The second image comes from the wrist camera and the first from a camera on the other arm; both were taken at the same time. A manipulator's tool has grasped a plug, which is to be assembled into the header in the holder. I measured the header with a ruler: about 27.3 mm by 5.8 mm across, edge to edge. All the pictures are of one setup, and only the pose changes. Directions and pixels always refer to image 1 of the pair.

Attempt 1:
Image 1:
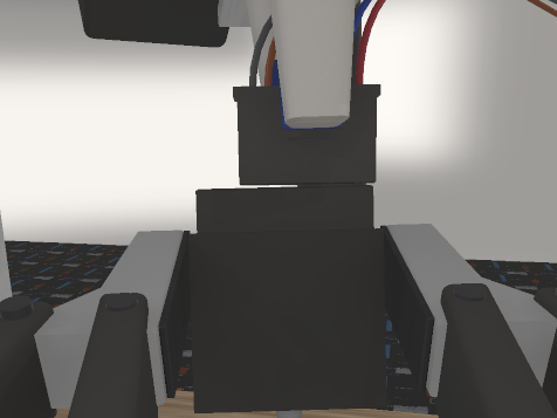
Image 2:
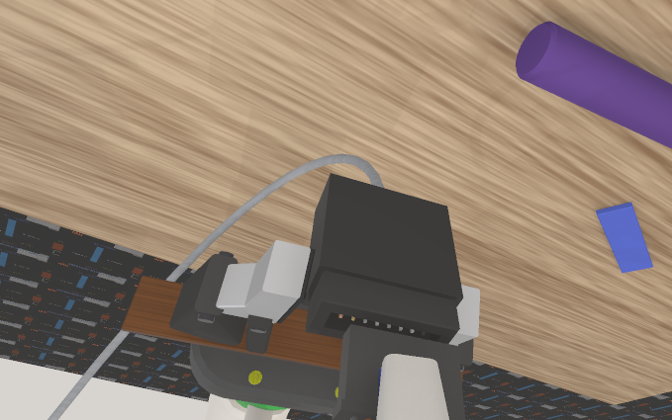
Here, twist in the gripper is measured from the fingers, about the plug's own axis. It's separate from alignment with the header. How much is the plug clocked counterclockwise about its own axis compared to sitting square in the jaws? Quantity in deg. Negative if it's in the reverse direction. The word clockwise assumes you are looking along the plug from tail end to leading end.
-9
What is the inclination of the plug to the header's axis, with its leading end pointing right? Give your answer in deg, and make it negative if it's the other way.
-1
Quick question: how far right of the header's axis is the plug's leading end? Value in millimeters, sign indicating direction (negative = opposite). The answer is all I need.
4.7
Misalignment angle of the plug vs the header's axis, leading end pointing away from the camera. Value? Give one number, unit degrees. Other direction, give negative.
6

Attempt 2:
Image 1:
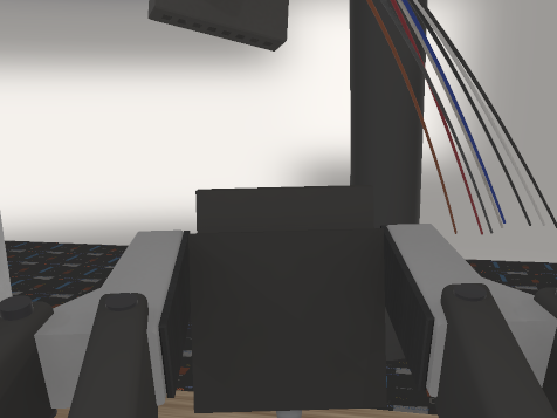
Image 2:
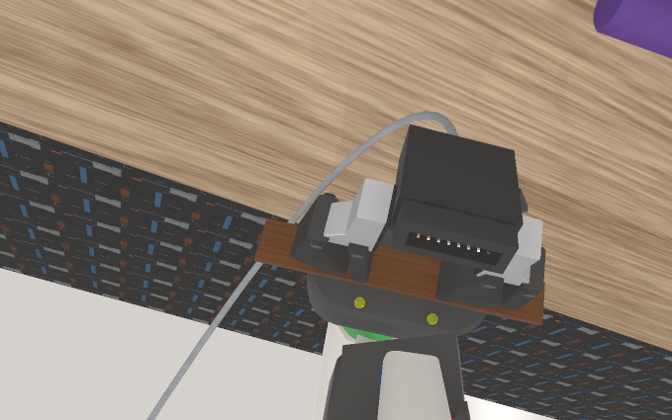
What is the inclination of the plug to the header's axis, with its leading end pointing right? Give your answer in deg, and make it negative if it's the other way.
-5
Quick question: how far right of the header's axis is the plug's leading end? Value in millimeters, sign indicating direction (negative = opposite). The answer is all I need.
-11.9
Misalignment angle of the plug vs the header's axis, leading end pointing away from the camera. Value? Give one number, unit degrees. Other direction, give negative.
-6

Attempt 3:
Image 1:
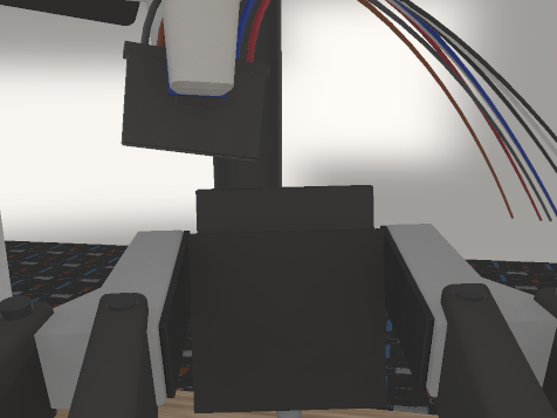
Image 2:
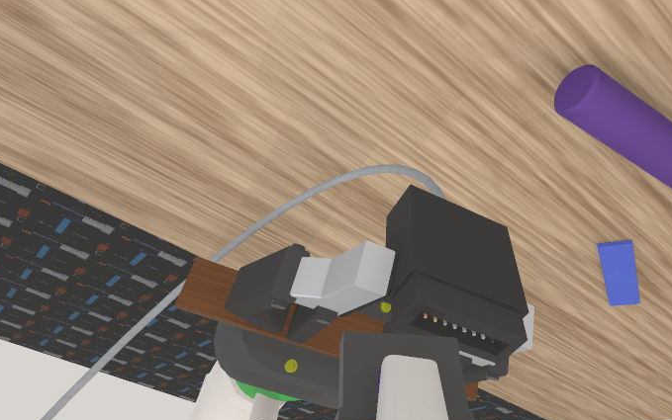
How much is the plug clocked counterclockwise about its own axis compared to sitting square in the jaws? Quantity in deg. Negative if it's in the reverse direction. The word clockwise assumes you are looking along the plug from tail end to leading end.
0
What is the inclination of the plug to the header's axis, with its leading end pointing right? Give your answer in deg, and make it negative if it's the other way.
-7
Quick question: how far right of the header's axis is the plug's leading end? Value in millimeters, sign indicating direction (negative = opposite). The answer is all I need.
-18.6
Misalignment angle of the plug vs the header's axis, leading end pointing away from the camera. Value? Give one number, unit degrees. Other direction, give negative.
4

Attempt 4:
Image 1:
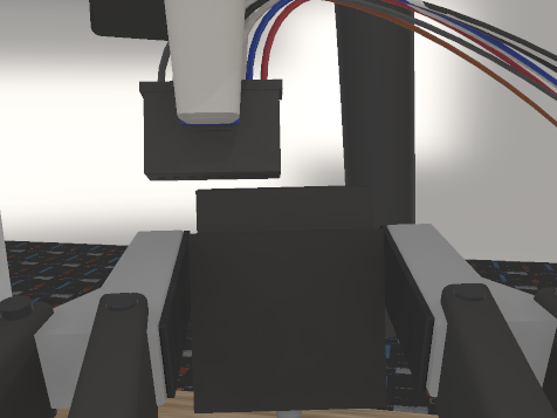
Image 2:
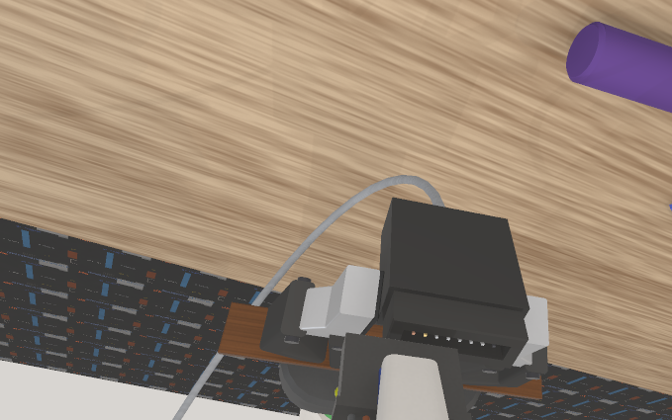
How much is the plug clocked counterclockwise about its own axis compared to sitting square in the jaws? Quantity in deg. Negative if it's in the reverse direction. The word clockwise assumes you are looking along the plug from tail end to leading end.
0
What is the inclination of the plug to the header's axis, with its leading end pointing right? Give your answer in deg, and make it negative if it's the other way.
0
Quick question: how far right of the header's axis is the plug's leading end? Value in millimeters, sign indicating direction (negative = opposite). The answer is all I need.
-14.0
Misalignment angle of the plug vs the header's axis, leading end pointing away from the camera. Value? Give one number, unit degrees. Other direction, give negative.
-6

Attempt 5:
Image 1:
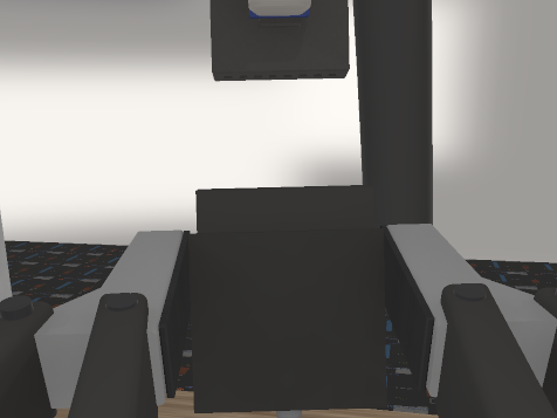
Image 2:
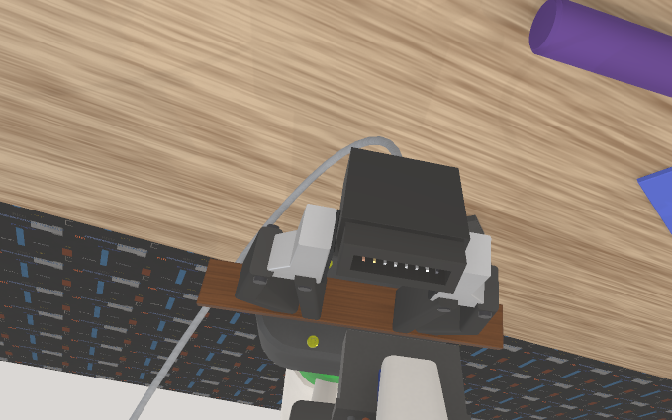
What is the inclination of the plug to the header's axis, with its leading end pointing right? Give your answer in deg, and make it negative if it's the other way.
0
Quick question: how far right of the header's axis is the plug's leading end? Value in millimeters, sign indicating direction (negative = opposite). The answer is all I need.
0.0
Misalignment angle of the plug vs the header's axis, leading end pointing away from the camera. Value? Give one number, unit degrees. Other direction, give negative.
0
